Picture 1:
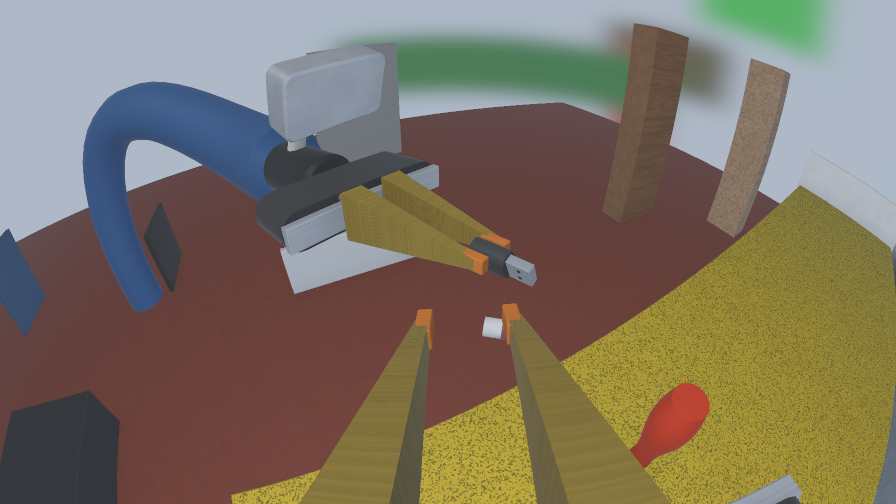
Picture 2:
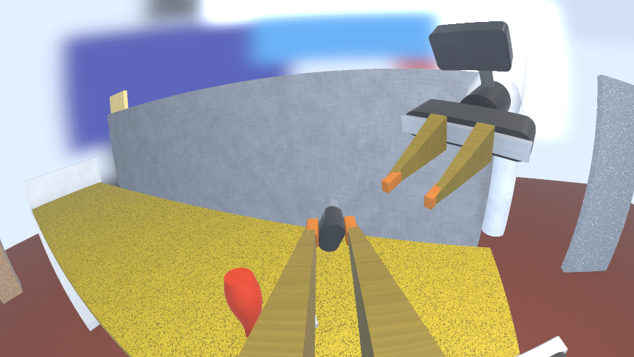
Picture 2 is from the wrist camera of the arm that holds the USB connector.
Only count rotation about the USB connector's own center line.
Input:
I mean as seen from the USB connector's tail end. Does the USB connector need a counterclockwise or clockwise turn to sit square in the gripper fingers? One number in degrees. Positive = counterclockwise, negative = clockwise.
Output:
26

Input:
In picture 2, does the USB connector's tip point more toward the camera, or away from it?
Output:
Away
